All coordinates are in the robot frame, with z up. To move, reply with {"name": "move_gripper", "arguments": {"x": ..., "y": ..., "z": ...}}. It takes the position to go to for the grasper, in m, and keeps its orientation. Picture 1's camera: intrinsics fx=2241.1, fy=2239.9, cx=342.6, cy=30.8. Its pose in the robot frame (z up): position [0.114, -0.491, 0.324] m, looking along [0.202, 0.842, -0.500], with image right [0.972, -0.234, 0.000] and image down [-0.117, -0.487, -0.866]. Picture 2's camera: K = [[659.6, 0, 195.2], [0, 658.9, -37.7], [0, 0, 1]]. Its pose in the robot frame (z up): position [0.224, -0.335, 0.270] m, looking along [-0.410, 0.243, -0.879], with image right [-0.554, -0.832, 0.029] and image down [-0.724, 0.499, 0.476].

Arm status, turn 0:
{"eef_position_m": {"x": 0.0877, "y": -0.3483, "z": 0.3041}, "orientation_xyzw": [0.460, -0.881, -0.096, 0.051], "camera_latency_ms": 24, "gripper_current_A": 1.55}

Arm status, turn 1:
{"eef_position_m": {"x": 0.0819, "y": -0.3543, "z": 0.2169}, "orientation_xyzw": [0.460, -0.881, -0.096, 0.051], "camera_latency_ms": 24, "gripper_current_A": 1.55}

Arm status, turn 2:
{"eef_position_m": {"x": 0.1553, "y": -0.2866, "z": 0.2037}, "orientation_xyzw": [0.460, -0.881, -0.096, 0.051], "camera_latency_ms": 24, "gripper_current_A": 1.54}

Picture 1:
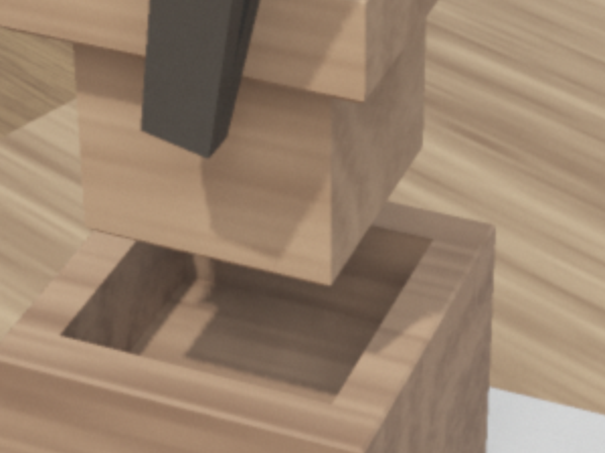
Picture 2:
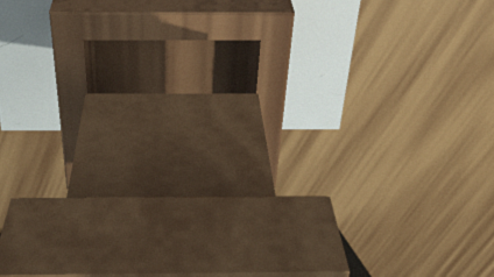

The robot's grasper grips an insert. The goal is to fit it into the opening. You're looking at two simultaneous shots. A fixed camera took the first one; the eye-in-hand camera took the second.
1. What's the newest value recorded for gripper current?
1.54 A

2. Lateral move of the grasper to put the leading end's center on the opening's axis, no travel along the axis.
{"name": "move_gripper", "arguments": {"x": 0.1544, "y": -0.2860, "z": 0.2037}}
